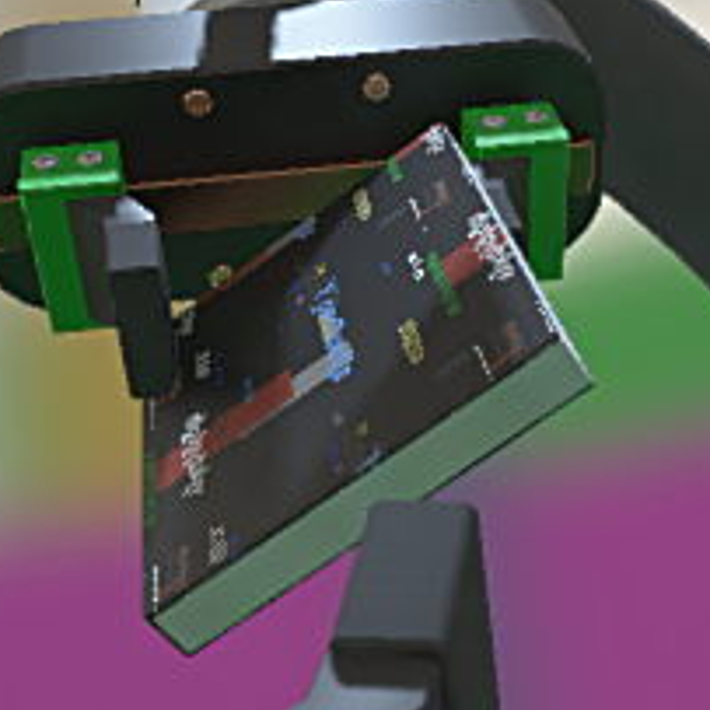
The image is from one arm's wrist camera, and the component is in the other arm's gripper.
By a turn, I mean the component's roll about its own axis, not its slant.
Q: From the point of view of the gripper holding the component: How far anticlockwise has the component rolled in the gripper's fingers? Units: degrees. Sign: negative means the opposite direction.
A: -32
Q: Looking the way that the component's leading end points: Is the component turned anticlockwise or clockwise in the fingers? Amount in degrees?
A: clockwise, 32°
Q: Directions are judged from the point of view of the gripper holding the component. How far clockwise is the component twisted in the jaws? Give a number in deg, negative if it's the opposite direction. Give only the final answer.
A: 32
